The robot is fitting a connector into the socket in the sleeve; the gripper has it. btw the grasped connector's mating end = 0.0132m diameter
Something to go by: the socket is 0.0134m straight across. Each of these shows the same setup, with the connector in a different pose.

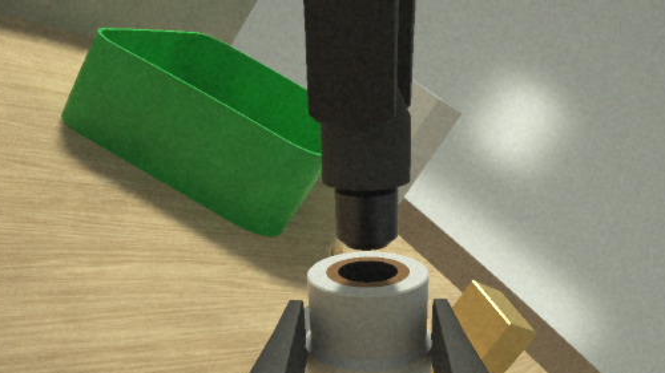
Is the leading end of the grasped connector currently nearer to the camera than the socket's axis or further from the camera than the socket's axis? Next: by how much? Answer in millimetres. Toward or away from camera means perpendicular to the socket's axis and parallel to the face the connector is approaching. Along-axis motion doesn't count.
Nearer, 3 mm

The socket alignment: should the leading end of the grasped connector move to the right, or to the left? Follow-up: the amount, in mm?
0 mm
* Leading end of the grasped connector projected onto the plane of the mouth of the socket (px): (367, 276)

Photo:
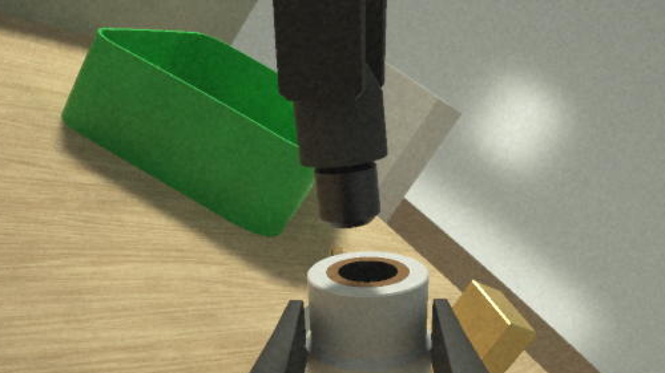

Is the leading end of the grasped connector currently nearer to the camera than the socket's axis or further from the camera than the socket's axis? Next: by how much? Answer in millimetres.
Nearer, 1 mm

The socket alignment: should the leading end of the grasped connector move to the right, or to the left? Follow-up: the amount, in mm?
Right, 4 mm
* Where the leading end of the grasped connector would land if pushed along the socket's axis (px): (351, 273)
